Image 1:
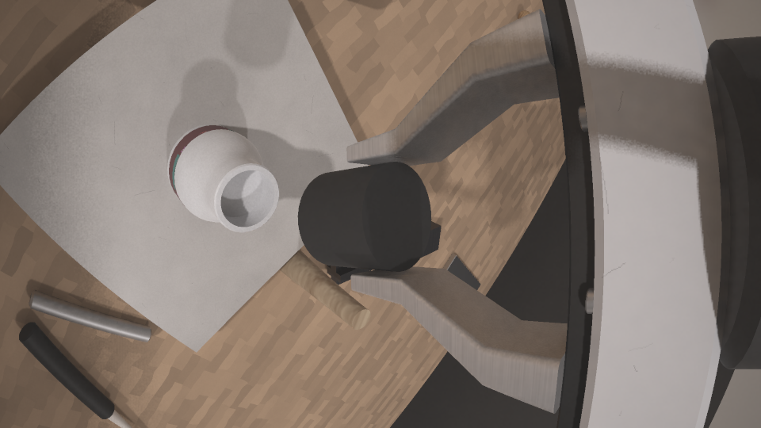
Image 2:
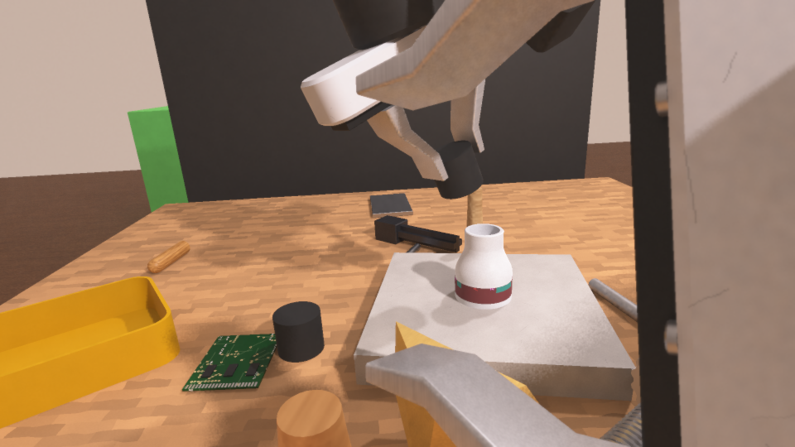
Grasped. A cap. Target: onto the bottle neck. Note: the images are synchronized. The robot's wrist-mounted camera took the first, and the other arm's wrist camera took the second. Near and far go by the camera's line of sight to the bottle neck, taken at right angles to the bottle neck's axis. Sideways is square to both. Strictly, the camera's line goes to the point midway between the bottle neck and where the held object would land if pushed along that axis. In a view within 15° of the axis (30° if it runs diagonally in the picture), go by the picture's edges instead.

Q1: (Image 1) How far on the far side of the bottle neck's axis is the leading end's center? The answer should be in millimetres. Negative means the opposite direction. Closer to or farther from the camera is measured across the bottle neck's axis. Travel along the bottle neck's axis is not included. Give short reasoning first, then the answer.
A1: Image 1: leading end at (335, 218), bottle neck at (248, 199)
Image 2: leading end at (461, 187), bottle neck at (484, 229)
Let g be the gap along the axis, d the offset away from image 1's camera, and s the offset downward in image 1
s ≈ -11.4 mm
In image 1 it looks 26.8 mm out along the axis: 0.5 g + 0.86 d + 0.07 s = 26.8
In image 2 it looks 29.6 mm out along the axis: 0.94 g + 0.32 d + 0.11 s = 29.6
Solving: g = 27.3 mm, d = 16.2 mm
Final answer: 16.2
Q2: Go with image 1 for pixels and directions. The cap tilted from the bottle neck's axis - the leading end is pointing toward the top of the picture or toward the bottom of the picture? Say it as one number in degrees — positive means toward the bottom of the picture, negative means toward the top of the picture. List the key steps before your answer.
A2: Leading end at (335, 218)
20 mm back along its center line: (379, 217)
If it were straight, that would be at (374, 242)
The difference has a component of 23.6 px toward the top of the picture
At about 3.33 px/mm, that's 23.6 / 3.33 = 7.1 mm
Its tail end leans asin(7.1 / 20) = 21° that way, so its leading end points toward the bottom of the picture
Final answer: 21
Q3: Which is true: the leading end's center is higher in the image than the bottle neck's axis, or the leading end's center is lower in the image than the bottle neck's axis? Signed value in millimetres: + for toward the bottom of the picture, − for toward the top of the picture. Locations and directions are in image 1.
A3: -11.4
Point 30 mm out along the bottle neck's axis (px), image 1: (287, 230)
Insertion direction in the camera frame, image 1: [-0.67, -0.34, 0.66]
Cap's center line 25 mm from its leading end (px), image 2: (449, 155)
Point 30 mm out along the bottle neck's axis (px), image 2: (484, 187)
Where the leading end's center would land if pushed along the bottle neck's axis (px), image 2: (461, 223)
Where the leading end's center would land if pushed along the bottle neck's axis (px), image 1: (294, 194)
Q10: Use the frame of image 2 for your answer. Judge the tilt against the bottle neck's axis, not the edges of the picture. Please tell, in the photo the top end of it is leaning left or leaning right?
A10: left
